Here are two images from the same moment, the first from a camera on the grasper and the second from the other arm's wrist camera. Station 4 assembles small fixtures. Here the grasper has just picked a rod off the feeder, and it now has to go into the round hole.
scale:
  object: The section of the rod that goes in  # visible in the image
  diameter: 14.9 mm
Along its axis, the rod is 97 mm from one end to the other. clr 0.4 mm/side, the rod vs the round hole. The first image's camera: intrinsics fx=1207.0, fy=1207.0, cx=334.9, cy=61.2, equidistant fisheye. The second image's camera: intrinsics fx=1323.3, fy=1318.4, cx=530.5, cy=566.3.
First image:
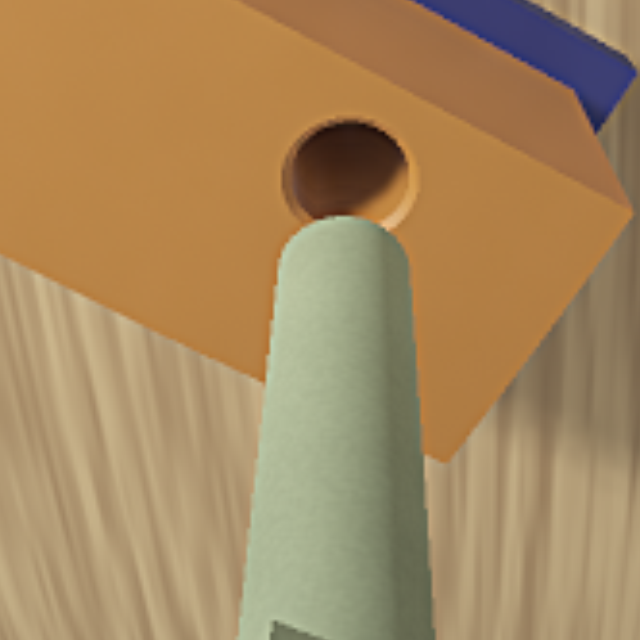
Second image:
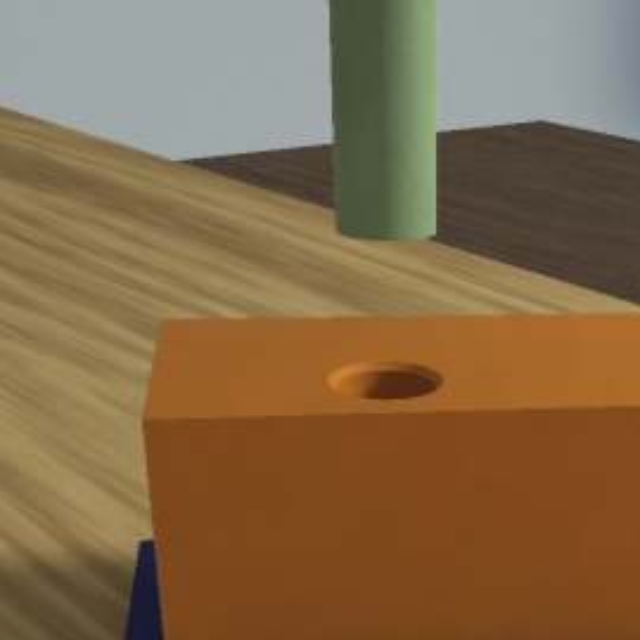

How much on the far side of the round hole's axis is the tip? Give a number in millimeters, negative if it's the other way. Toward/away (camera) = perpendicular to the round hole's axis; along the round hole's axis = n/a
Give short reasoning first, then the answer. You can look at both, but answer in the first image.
The first image: tip at (344, 273), round hole at (350, 180)
The second image: tip at (386, 230), round hole at (386, 379)
Let g be the gap along the axis, d the offset away from the first image's camera, and s the offset to the right in the first image
s ≈ -0.9 mm
In the first image it looks 10.5 mm out along the axis: 0.42 g + 0.91 d + 0.01 s = 10.5
In the second image it looks 22.0 mm out along the axis: 0.94 g + 0.27 d - 0.19 s = 22.0
Solving: g = 22.9 mm, d = 1.0 mm
So: 1.0
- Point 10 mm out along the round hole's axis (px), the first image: (350, 215)
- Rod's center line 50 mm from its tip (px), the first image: (337, 600)
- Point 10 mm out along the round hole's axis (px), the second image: (385, 317)
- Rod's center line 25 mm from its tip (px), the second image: (383, 51)
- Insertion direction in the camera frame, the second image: [-0.04, 0.89, 0.46]
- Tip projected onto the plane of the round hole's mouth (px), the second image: (387, 377)
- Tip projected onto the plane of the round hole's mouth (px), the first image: (343, 187)

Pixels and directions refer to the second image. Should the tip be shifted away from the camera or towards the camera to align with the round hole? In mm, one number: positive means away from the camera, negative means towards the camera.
-1.2
